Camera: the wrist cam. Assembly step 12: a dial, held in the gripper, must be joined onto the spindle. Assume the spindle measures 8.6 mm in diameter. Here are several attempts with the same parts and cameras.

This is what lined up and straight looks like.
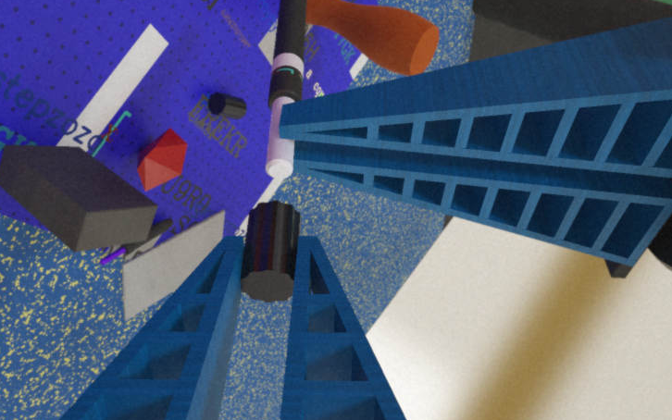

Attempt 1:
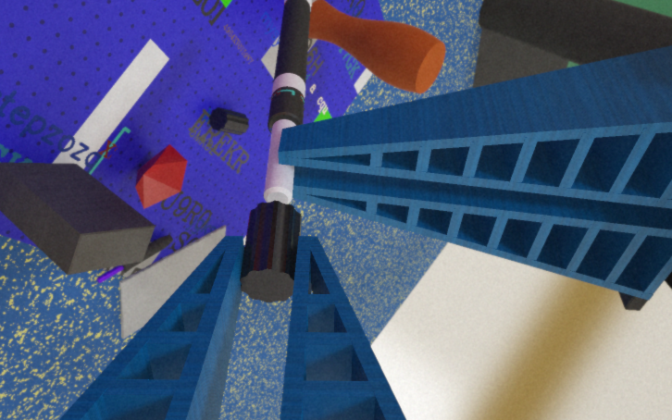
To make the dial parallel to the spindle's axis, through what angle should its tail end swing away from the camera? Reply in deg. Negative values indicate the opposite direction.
0

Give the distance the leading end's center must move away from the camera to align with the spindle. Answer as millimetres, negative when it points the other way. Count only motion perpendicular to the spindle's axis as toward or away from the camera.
0.0

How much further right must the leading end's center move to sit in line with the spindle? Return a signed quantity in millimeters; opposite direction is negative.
0.0

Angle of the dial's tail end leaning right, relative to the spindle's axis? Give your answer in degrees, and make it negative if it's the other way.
0
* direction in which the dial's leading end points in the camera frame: [0.03, -0.72, 0.69]

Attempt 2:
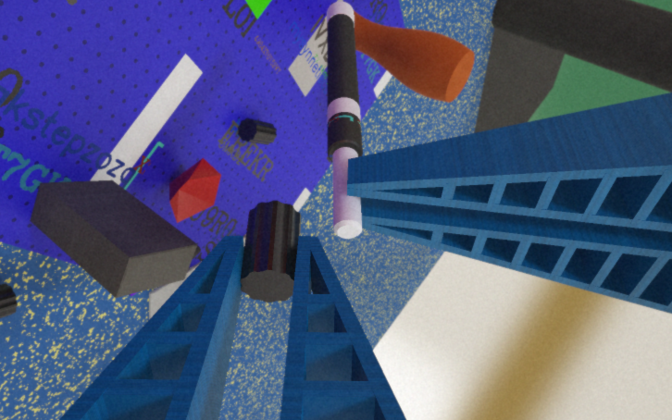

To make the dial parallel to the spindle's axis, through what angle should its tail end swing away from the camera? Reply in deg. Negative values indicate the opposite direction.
0

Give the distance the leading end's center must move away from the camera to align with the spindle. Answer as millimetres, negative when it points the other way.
6.2

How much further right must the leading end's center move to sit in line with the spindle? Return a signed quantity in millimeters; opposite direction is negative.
21.5

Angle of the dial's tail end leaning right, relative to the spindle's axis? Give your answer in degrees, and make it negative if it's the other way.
0
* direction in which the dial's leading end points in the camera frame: [0.01, -0.73, 0.68]

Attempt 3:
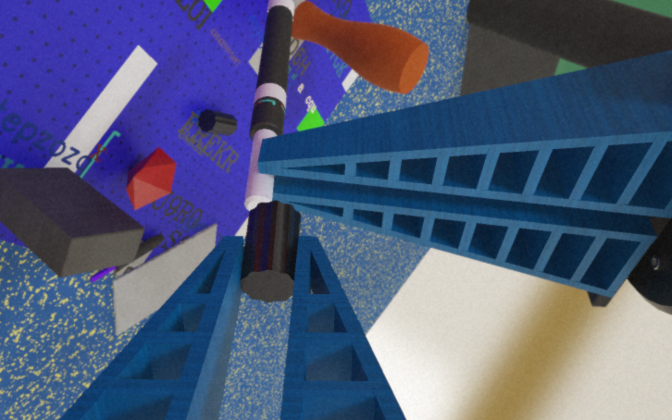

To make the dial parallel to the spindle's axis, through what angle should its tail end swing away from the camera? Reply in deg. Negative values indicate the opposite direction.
0

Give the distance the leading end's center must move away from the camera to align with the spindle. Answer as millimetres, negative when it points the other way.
9.2

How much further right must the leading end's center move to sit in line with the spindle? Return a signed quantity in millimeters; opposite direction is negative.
-5.5

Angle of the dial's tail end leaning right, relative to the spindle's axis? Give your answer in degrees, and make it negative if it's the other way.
0
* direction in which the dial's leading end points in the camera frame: [0.01, -0.73, 0.68]

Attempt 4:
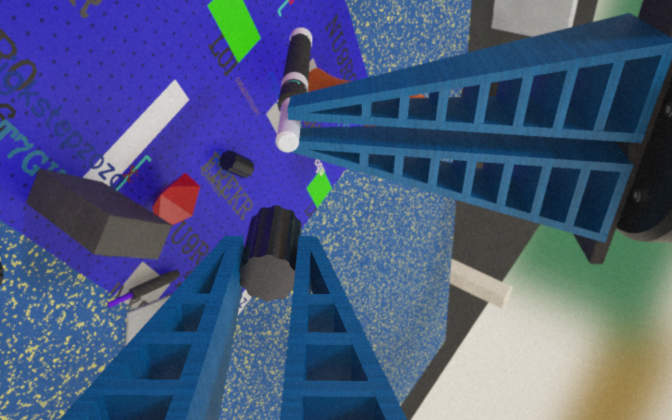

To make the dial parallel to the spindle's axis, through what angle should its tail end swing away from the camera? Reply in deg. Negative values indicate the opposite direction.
2

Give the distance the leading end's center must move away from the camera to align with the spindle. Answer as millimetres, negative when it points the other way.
-2.7

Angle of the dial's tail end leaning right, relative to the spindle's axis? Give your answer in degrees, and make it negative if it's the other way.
-1
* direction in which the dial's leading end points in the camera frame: [0.02, -0.51, 0.86]

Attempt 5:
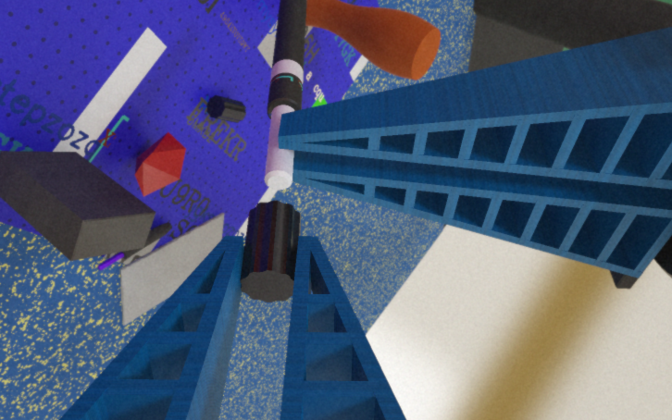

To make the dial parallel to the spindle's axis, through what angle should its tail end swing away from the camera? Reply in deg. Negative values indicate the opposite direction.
0

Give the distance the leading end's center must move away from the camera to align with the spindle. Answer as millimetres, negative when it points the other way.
0.0

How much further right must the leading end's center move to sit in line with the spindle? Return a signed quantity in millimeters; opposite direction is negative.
0.1

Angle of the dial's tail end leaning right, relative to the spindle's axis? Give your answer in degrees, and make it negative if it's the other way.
0
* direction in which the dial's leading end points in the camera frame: [0.02, -0.74, 0.67]

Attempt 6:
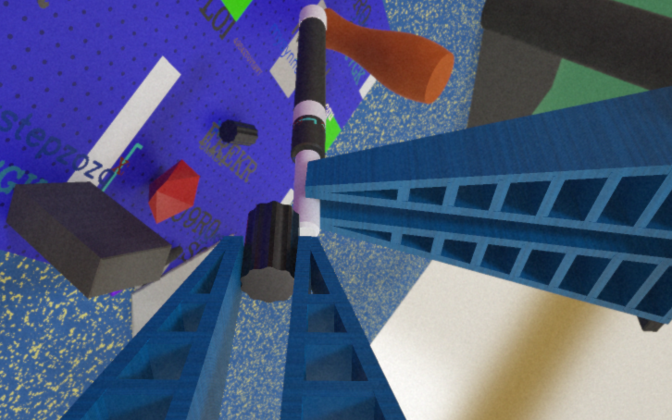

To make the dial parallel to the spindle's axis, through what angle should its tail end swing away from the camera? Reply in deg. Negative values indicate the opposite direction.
3

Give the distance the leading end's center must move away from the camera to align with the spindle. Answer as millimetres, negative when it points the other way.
7.3

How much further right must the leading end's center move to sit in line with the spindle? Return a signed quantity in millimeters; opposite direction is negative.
9.5

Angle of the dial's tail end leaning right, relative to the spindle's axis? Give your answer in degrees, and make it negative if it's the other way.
1
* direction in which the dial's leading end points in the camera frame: [0.00, -0.69, 0.72]

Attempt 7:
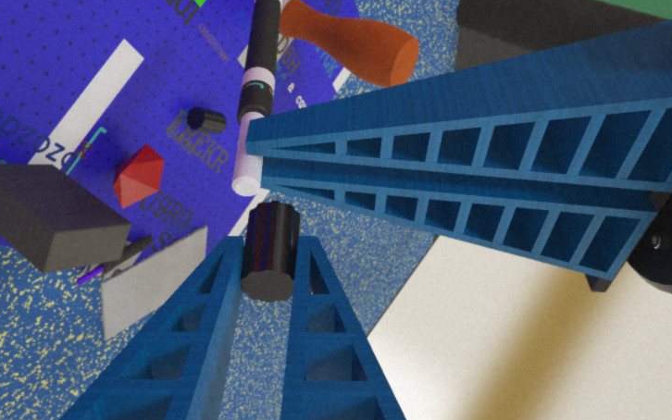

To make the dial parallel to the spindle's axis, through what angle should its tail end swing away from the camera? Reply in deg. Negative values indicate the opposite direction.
-1

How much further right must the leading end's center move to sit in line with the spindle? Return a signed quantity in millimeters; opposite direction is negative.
-9.4

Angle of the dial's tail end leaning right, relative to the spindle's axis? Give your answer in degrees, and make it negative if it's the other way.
-1
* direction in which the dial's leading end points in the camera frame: [0.01, -0.73, 0.68]
